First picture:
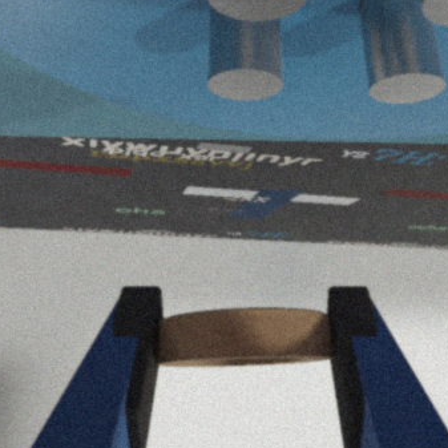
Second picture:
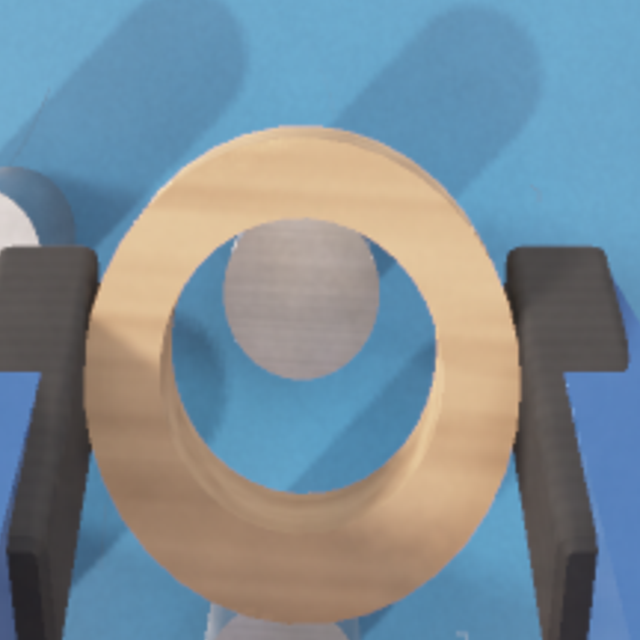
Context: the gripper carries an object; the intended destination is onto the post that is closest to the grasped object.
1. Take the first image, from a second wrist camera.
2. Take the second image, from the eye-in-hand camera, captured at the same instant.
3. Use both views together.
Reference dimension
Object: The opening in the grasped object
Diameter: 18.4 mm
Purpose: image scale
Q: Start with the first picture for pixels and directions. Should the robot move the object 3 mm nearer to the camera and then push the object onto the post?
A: Not yet. Tilt the object's tail end 4° further from the camera, pivoting on its leading end. Then make that move, and push it straight on.
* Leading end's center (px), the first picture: (244, 318)
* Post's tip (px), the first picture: (245, 85)
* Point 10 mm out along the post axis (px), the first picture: (245, 133)
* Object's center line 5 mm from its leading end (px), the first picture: (245, 353)
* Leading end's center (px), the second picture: (303, 343)
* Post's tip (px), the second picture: (301, 291)
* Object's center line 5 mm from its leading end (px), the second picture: (301, 365)
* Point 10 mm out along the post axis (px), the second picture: (301, 311)
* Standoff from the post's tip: 41 mm
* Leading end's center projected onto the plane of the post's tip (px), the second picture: (303, 251)
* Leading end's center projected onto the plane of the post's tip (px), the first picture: (244, 92)
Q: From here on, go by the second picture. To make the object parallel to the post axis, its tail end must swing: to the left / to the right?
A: Right
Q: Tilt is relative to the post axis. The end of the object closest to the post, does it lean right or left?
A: It leans right.
